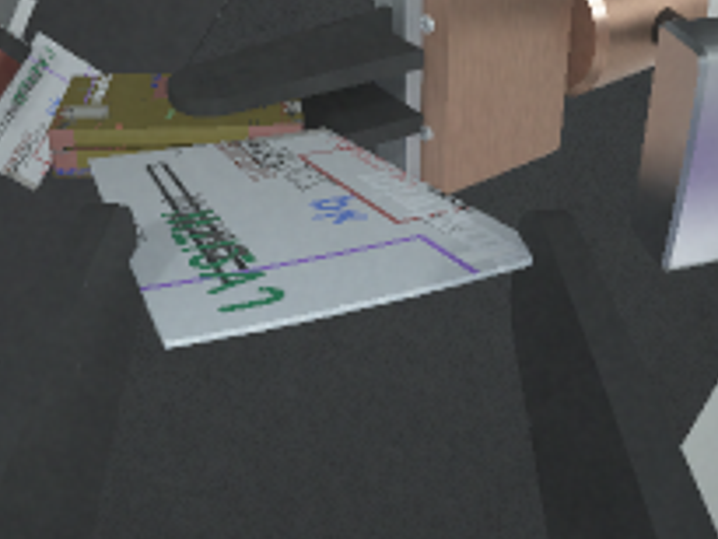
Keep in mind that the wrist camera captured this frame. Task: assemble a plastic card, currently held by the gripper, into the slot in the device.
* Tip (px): [210, 145]
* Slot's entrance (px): [172, 146]
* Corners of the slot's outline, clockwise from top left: [66, 146], [281, 141], [281, 145], [67, 150]
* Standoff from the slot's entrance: 14.4 mm
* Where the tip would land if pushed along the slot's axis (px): [211, 117]

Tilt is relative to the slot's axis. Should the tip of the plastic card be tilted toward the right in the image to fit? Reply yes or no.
yes

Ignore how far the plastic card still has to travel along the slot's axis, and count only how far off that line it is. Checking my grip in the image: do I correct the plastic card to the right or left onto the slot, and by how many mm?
Left, 8.5 mm

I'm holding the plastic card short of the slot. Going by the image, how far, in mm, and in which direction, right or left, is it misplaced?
8.5 mm, right

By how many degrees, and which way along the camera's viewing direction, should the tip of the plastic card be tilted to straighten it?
16° toward the camera

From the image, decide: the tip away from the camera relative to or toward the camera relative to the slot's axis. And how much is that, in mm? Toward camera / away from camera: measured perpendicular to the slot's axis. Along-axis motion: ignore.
Toward, 9.1 mm

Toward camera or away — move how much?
9.1 mm away from the camera.

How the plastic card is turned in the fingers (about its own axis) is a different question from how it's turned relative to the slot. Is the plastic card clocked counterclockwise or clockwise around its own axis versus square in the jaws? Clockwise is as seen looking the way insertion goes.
Counterclockwise
